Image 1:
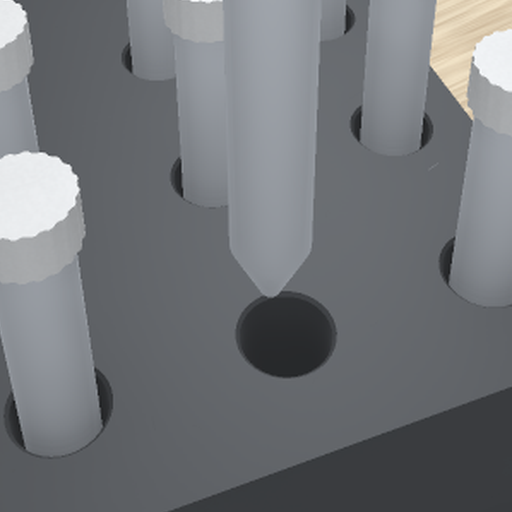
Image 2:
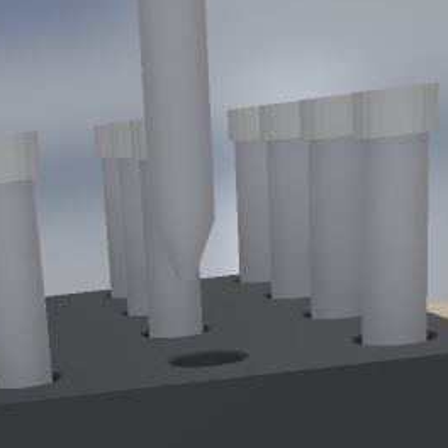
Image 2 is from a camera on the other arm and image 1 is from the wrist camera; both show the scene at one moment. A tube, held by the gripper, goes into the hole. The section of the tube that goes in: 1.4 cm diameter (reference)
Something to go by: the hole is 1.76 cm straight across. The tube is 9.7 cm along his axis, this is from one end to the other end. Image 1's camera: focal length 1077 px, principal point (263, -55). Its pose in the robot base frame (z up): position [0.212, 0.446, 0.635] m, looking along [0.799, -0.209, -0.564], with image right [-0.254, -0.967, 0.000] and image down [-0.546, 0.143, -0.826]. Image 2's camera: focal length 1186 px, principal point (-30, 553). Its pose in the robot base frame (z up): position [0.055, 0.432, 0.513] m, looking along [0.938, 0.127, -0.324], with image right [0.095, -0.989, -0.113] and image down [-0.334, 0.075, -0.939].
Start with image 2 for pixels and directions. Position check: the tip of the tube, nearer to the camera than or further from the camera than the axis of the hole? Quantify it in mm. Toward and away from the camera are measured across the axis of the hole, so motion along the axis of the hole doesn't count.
nearer, 4.0 mm
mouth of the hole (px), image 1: (286, 333)
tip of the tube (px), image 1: (270, 288)
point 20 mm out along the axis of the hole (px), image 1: (287, 262)
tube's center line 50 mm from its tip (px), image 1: (271, 71)
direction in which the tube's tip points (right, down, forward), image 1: [0.00, 0.83, 0.56]
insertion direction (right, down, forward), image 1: [0.00, 0.83, 0.56]
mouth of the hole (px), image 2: (207, 358)
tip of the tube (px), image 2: (186, 279)
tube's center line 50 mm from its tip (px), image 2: (173, 38)
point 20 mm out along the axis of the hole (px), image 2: (203, 270)
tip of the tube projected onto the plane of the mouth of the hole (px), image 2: (190, 363)
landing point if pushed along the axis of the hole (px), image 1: (270, 354)
